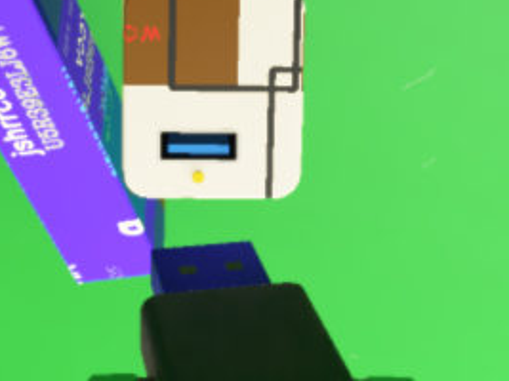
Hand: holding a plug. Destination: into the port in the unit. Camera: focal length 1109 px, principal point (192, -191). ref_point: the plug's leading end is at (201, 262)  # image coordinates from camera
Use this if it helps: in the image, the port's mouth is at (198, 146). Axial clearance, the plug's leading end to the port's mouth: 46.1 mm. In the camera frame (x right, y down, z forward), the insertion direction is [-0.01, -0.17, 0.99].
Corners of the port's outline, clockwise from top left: (160, 131), (237, 132), (237, 160), (159, 159)
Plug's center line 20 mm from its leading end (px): (240, 361)
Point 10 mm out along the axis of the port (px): (199, 177)
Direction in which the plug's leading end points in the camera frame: [-0.18, -0.09, 0.98]

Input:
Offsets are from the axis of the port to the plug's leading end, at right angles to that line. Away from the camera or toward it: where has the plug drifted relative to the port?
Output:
Toward it

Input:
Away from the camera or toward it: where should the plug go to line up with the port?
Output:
Away from it

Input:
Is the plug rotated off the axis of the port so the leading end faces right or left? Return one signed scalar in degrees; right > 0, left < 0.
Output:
-10.4

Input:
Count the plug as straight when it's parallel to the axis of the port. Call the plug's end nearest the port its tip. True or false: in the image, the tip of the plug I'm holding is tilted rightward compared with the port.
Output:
False

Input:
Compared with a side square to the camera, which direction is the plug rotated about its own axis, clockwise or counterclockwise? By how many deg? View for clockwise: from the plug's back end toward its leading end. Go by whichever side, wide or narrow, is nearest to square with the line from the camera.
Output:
Clockwise, 20.6 deg
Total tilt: 11.2 deg
